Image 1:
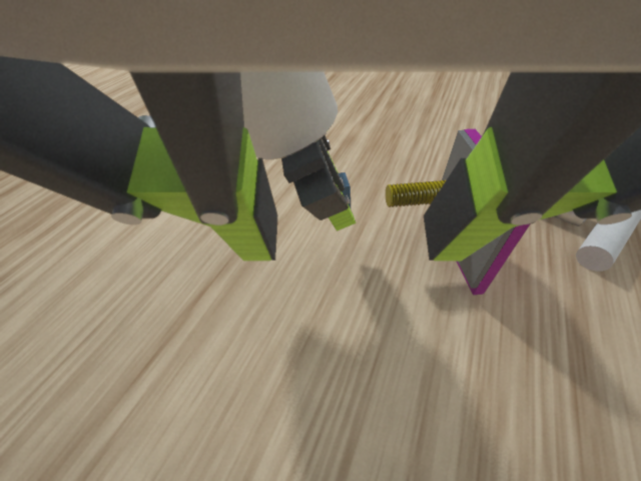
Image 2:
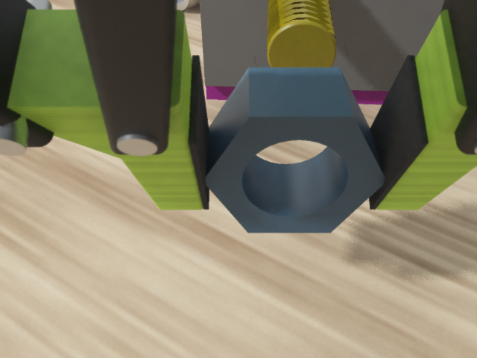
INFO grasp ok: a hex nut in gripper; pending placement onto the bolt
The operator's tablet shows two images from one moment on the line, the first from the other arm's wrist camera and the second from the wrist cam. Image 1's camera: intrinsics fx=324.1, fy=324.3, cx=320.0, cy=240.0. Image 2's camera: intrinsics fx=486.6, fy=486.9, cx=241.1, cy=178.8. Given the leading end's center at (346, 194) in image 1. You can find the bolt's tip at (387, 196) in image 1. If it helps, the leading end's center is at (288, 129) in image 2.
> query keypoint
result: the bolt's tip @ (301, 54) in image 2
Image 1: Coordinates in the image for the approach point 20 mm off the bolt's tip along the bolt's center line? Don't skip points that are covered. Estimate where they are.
(358, 198)
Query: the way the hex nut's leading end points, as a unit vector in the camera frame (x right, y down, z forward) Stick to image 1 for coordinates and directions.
[0.99, -0.11, 0.12]
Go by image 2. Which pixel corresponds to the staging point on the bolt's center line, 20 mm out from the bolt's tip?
(305, 109)
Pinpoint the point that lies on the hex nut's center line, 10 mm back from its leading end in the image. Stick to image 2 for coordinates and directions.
(293, 166)
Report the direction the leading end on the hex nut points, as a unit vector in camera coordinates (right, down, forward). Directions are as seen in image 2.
[0.00, -0.69, 0.72]
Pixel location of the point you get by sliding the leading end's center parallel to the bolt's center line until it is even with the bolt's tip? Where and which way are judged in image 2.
(286, 49)
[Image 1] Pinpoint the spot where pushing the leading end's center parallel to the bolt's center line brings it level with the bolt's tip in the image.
(386, 191)
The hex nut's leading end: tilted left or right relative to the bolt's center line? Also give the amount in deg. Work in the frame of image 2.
Left, 3.1 deg
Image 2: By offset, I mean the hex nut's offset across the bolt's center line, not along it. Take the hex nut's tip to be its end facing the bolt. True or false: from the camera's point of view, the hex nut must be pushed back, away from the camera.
True
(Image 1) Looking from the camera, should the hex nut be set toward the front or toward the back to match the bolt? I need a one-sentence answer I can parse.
It should be set toward the front.
